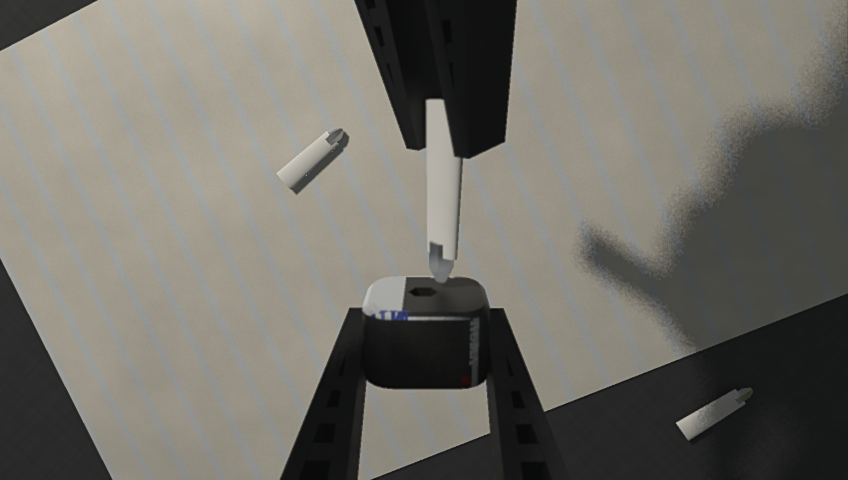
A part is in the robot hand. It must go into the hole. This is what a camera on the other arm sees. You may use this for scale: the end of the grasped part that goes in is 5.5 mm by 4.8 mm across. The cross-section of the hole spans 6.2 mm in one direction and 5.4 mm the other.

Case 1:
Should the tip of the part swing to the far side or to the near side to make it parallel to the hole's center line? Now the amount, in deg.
Near side, 3°

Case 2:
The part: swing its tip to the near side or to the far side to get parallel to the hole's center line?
Near side

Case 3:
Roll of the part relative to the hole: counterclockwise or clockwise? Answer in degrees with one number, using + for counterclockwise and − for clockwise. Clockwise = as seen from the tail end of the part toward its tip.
11

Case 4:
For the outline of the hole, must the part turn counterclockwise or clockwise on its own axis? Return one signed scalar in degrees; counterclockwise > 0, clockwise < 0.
-11

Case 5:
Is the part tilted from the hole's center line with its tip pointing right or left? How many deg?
Left, 1°

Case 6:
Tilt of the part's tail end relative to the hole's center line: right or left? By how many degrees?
Right, 1°

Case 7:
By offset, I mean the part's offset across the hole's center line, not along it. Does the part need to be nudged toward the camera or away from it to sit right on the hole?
Toward it

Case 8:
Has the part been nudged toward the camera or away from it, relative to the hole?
Away from it

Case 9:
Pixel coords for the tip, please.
(441, 280)

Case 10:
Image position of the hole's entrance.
(423, 291)

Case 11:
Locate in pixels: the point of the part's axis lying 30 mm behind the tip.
(444, 141)

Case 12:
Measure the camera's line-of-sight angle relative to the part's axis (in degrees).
67°

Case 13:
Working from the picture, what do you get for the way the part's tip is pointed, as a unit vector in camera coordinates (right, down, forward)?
[-0.01, 0.95, 0.31]

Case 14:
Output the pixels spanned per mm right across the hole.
4.7

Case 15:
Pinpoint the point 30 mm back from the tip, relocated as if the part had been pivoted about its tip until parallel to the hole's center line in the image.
(442, 140)

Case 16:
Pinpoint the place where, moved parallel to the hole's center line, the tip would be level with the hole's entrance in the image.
(441, 286)

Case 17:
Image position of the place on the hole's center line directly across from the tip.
(423, 285)
